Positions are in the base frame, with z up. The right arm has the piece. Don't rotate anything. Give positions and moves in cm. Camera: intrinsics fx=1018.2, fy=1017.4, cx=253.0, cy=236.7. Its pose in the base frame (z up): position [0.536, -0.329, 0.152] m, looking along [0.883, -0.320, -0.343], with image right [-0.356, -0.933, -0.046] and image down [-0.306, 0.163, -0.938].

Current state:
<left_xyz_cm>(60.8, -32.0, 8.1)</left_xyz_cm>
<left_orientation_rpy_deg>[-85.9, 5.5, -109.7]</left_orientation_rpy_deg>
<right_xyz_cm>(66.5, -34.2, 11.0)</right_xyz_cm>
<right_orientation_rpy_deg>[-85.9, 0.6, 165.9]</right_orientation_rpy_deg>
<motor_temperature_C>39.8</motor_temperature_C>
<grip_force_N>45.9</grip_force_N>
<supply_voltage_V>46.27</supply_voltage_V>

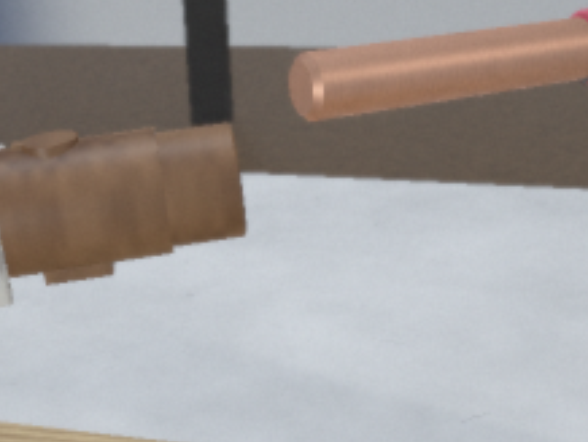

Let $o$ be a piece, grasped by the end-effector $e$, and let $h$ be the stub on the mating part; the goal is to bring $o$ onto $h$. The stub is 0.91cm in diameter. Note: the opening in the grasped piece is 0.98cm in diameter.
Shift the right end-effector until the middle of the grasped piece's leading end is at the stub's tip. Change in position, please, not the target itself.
(0.0, -0.9, 1.1)
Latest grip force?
45.9 N
